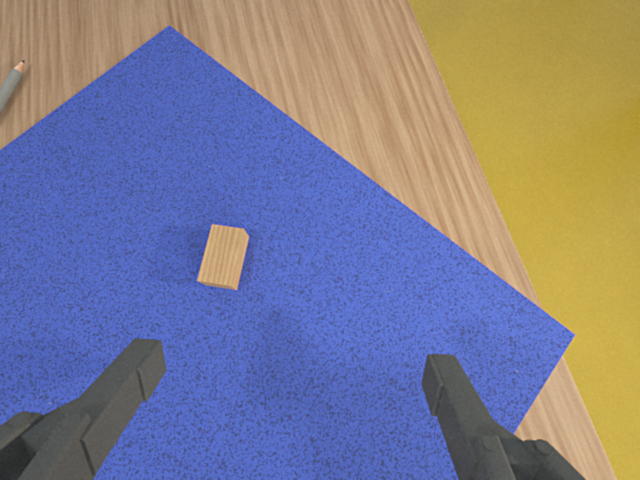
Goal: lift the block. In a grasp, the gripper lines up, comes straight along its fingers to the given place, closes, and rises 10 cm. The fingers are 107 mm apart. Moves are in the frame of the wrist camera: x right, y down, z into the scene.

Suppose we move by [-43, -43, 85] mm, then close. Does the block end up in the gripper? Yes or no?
Yes
